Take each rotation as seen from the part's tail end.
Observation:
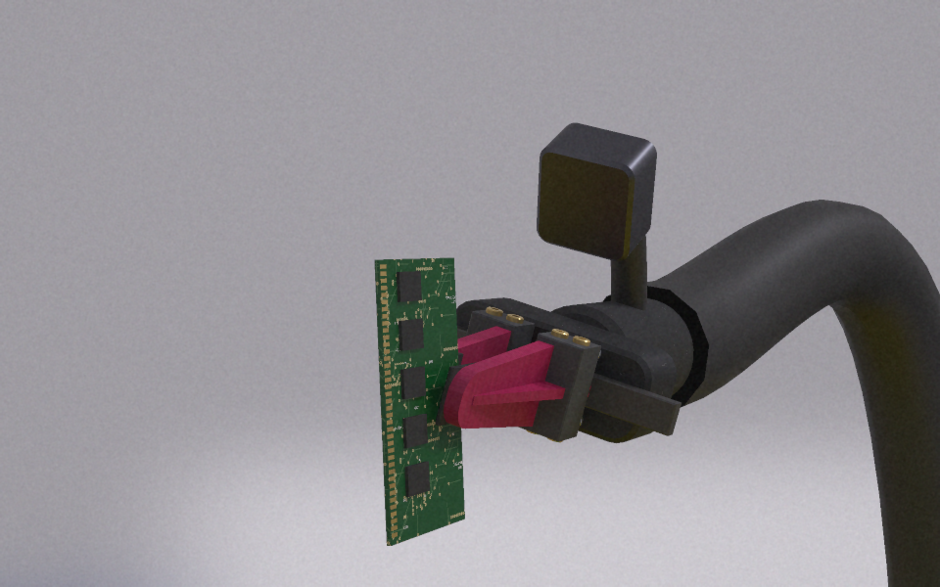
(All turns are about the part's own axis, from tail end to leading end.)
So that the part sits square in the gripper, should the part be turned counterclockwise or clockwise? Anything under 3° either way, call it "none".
Counterclockwise
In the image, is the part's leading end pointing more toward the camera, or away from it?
Toward
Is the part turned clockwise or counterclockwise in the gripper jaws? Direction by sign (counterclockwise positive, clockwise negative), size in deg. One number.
-19
